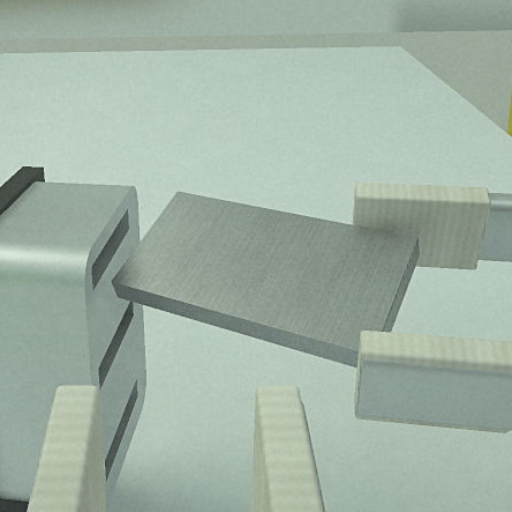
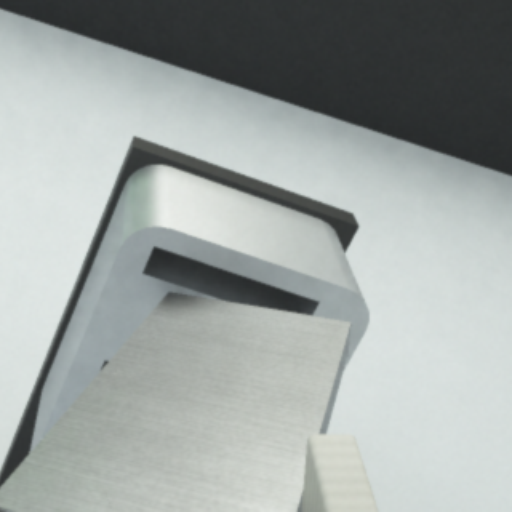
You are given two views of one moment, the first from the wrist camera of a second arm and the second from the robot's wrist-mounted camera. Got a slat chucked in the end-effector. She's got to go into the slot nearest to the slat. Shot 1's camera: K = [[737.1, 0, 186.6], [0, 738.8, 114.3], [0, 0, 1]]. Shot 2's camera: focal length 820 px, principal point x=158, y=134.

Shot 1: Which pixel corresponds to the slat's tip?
x=148, y=241

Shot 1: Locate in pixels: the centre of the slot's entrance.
x=111, y=246

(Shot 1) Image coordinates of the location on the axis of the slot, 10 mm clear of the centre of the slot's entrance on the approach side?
x=145, y=248

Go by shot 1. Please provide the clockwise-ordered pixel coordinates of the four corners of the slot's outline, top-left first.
x=128, y=208, x=129, y=229, x=93, y=291, x=91, y=267

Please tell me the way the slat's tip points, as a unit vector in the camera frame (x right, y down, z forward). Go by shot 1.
[-0.85, -0.11, 0.51]

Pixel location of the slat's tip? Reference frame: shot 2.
x=256, y=320

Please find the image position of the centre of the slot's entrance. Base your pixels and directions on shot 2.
x=231, y=287

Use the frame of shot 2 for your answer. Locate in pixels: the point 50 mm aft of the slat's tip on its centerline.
x=181, y=456

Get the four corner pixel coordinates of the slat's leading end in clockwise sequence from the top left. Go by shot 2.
x=169, y=291, x=351, y=321, x=348, y=352, x=168, y=319

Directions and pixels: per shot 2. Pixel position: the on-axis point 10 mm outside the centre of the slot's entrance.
x=235, y=313

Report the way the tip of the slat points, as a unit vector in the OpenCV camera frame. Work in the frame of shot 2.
[0.33, -0.20, 0.92]

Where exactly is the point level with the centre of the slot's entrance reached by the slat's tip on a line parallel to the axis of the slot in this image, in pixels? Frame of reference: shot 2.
x=250, y=294

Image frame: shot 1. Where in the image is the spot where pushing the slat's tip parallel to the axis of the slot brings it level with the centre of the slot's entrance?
x=116, y=239

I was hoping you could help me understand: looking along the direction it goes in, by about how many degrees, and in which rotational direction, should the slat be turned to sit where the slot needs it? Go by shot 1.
21° clockwise

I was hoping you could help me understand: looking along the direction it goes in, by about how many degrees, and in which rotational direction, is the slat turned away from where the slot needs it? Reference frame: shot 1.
21° counterclockwise

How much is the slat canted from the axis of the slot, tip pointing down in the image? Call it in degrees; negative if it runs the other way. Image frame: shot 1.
-9

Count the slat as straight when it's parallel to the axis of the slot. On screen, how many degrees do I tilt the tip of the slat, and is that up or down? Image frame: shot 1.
9°, down

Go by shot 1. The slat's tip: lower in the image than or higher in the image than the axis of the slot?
Higher

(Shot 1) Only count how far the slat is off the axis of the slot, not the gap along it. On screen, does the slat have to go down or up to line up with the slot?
Down

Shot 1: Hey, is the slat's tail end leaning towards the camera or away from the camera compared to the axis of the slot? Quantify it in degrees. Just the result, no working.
Towards, 20°

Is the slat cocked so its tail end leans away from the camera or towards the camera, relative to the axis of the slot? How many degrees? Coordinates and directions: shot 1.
Towards, 20°

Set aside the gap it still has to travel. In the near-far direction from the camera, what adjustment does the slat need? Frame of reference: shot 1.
Move it nearer the camera.

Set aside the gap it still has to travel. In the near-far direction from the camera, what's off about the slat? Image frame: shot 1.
It's too far from the camera.
